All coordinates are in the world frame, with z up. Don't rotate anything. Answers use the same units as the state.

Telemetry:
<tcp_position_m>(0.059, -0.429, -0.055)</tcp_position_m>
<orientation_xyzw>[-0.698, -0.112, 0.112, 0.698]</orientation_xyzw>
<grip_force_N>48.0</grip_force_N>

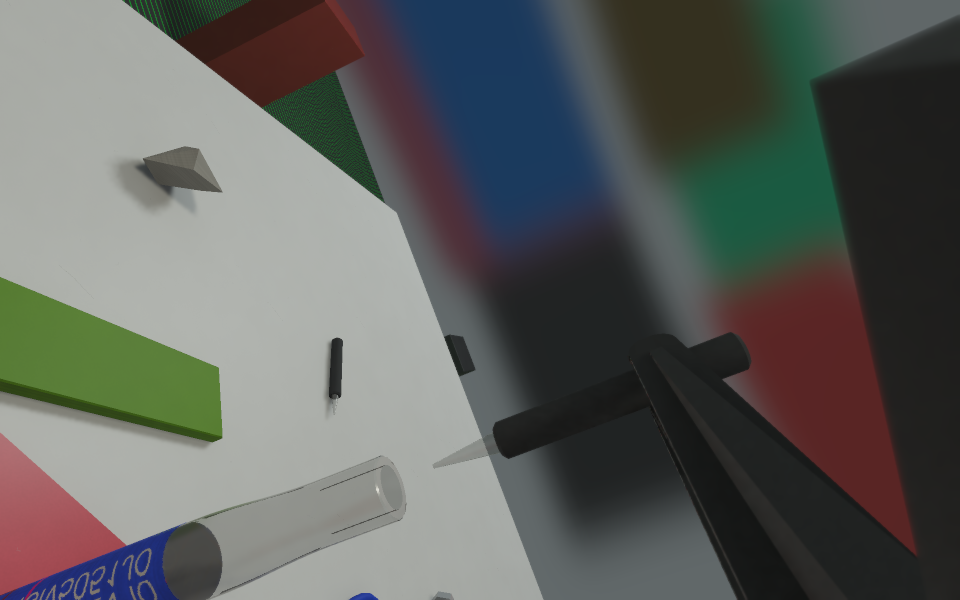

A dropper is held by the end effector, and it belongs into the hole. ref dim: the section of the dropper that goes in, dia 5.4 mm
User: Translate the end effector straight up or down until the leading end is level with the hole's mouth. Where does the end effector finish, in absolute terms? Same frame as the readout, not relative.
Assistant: (0.059, -0.429, -0.065)
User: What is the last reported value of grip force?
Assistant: 48.0 N
